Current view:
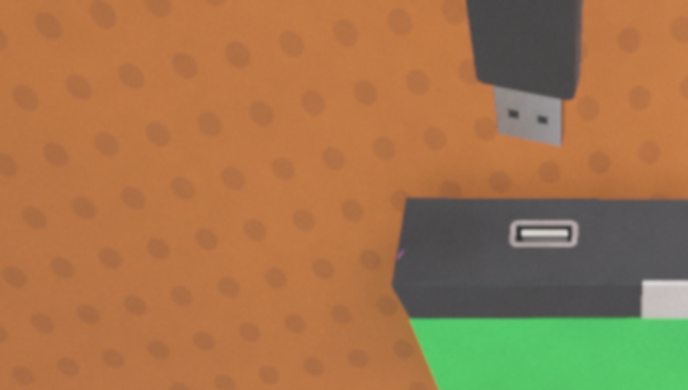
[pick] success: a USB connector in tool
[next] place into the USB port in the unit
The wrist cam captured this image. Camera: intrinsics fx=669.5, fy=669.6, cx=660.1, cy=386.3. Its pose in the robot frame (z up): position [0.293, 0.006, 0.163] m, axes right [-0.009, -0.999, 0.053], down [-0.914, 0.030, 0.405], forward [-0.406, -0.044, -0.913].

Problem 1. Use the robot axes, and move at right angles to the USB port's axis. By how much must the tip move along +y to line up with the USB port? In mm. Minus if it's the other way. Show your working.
Move right ≈ -1.1 mm, along [0.09, -0.99, -0.13]
Move farther from the camera ≈ -5.7 mm, along [0.65, 0.16, -0.75]
y: -1.1 × -0.99 + -5.7 × 0.16 = 0.2 mm
So: 0.2

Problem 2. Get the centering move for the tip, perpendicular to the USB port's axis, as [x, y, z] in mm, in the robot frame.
[-3.8, 0.2, 4.4]

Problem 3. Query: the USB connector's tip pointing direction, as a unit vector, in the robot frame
[-0.75, 0.10, -0.65]

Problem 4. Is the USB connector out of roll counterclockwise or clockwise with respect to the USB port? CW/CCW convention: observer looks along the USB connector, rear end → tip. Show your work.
Across its tip, its midline runs from (500, 126) to (563, 138)
Matched to the USB port, that would run from (499, 129) to (564, 134)
So it's rolled about 9° clockwise
So: clockwise

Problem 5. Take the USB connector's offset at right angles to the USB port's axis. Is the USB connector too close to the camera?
No.

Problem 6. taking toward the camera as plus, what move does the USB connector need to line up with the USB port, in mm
+5.7 mm

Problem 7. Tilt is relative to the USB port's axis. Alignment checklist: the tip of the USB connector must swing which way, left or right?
right

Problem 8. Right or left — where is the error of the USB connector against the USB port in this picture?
Right

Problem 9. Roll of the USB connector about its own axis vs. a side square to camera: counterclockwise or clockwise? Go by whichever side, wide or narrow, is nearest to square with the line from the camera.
clockwise
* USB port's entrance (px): (543, 233)
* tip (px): (532, 132)
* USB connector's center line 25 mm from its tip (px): (525, 8)
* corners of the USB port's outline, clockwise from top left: (515, 224), (572, 225), (572, 242), (514, 242)
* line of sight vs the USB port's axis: 39 degrees
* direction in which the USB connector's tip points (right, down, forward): [-0.13, 0.43, 0.89]
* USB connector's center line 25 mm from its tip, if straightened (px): (511, 7)
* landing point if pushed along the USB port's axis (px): (545, 212)
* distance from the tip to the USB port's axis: 5.8 mm
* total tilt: 5 degrees
